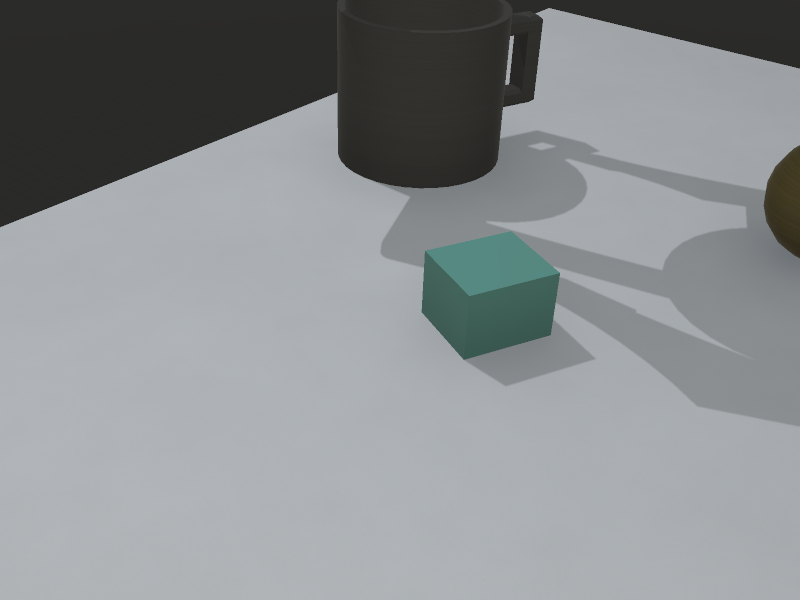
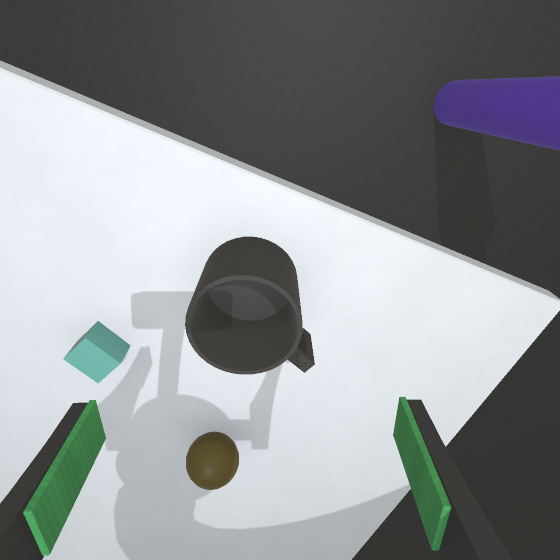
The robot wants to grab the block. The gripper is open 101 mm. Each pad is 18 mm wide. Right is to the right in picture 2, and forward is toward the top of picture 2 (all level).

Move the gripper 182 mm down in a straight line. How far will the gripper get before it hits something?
All the way
